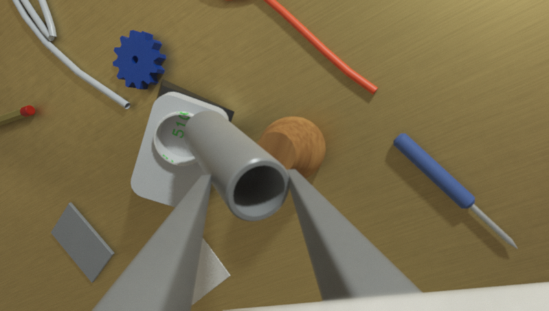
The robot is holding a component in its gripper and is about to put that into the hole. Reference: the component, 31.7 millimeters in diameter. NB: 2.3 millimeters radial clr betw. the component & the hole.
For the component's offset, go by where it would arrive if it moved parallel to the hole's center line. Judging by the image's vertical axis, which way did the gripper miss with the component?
Up
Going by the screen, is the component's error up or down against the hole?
The error is up on the screen.
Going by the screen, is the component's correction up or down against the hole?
The correction is down on the screen.
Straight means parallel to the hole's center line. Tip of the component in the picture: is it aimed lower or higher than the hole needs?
higher
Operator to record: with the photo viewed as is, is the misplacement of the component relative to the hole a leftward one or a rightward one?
Rightward
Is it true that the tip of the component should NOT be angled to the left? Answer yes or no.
yes
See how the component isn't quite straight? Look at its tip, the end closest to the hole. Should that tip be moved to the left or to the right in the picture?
Right
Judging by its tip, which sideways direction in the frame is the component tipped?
Left
